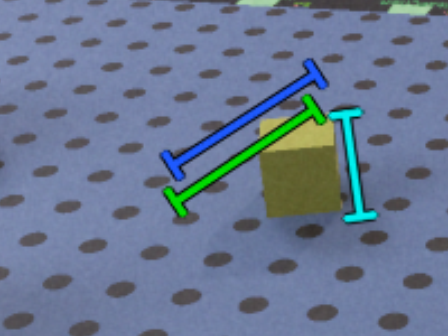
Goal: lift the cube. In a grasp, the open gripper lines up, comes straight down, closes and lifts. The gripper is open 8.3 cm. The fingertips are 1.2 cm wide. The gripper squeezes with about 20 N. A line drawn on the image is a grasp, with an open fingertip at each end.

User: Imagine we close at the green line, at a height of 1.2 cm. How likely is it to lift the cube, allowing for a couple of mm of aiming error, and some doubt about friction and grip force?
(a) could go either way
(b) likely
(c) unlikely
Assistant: c
